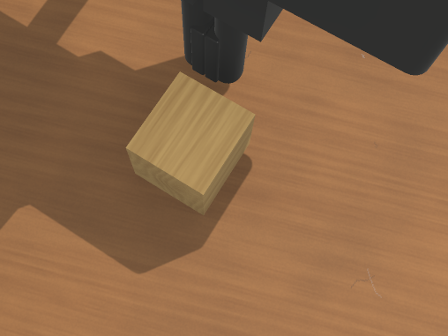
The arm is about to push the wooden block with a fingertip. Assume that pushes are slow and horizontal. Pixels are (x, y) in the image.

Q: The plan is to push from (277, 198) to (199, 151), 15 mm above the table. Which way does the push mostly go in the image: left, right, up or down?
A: left

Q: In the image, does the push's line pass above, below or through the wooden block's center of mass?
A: Through it

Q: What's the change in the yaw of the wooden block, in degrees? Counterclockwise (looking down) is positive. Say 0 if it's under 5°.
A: 0
